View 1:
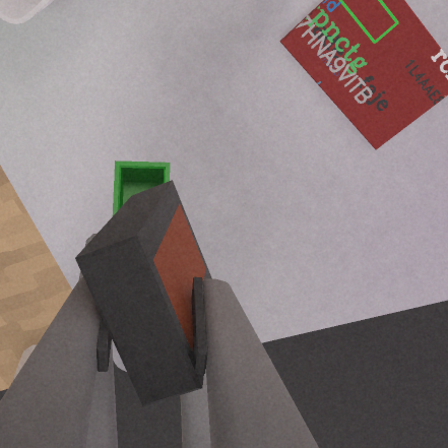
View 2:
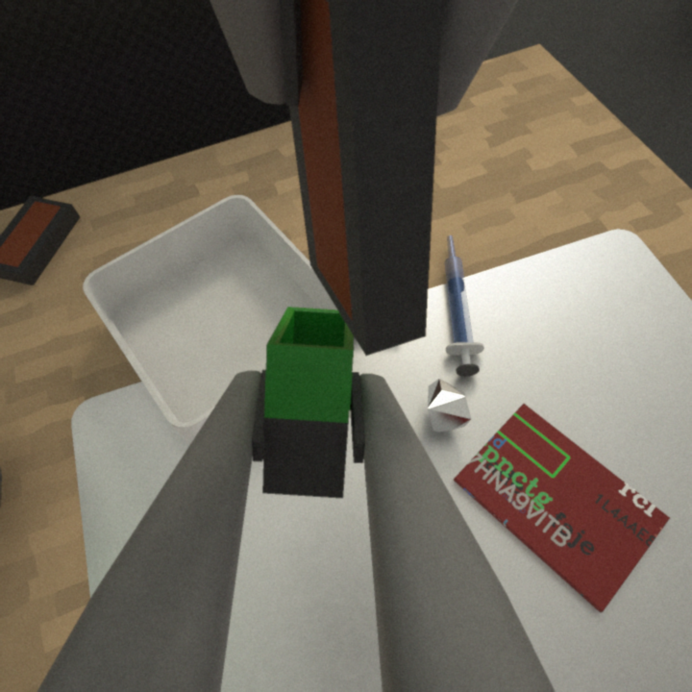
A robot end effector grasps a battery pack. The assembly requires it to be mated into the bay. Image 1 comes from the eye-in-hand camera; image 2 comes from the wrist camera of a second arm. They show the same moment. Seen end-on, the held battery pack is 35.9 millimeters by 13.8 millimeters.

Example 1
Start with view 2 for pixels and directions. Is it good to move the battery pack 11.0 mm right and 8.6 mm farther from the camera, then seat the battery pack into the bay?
No. That move goes the wrong way. Swing the battery pack's back end 7 degrees right and 28 degrees farther from the camera, pivoting on its leading end. Roll it 22 degrees clockwise, as seen from its back end. Move the battery pack 11.0 mm left and 8.6 mm farther from the camera. Then push it straight in.
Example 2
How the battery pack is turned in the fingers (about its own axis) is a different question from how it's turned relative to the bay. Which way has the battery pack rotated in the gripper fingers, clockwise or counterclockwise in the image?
Counterclockwise
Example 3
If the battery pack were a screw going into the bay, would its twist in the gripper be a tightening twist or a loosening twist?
It would be a loosening twist of 24 degrees.
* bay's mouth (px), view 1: (140, 219)
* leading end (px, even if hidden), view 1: (173, 239)
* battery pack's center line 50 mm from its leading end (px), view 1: (151, 295)
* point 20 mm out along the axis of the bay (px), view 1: (138, 202)
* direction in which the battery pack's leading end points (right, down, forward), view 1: [0.09, -0.27, 0.96]
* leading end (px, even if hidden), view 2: (363, 300)
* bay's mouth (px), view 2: (316, 325)
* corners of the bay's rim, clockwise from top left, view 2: (294, 308), (345, 311), (344, 346), (277, 342)
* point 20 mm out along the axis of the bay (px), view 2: (320, 244)
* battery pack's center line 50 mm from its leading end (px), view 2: (350, 71)
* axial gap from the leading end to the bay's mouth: 8.6 mm
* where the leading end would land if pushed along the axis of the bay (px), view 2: (360, 336)
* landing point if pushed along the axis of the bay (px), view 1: (173, 245)
